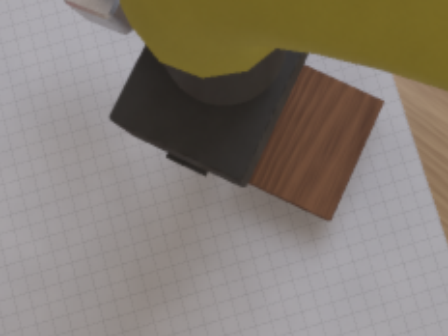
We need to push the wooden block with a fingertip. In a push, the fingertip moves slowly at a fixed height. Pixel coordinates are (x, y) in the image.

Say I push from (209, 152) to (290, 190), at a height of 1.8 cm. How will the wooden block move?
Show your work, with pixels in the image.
In the image, it goes mostly right.
The center of mass is at (312, 142).
The push's line passes below the center of mass.
Pushing right, below the center of mass, turns it counterclockwise.
Answer: It slides, and turns counterclockwise by about 35° (seen from above).
